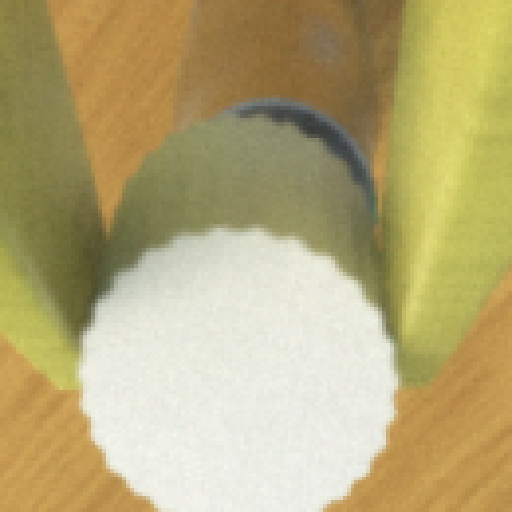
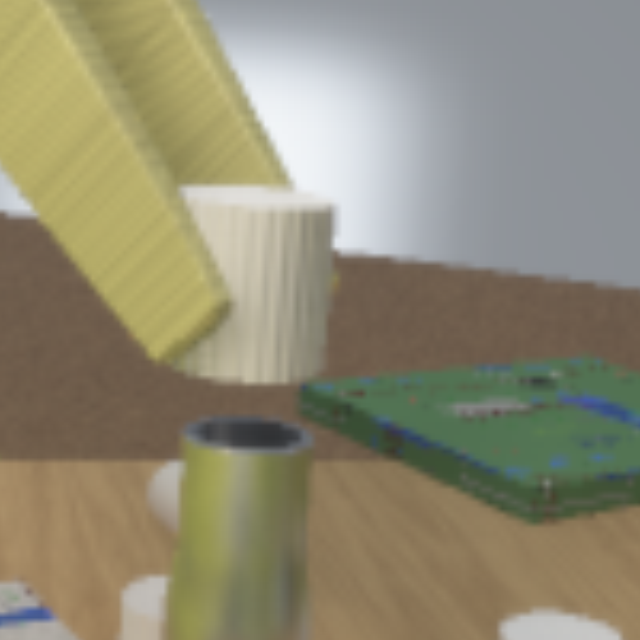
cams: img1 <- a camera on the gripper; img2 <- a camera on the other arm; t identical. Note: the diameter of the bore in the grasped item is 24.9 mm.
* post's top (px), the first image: [273, 217]
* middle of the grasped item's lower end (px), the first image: [244, 261]
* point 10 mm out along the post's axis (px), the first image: [272, 250]
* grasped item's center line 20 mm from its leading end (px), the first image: [241, 343]
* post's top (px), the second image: [248, 433]
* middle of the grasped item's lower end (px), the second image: [243, 363]
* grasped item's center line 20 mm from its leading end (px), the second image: [251, 253]
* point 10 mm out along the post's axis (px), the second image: [252, 380]
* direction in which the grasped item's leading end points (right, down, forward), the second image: [-0.08, 0.97, 0.25]
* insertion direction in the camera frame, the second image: [-0.07, 0.97, 0.25]
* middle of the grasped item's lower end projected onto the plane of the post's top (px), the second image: [238, 436]
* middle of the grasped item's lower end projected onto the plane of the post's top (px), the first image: [248, 215]

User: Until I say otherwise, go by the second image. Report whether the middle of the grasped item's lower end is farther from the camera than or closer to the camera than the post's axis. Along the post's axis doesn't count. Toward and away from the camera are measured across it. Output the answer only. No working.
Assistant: closer

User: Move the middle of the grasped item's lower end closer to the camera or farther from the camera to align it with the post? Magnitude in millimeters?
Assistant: 2.3 mm farther
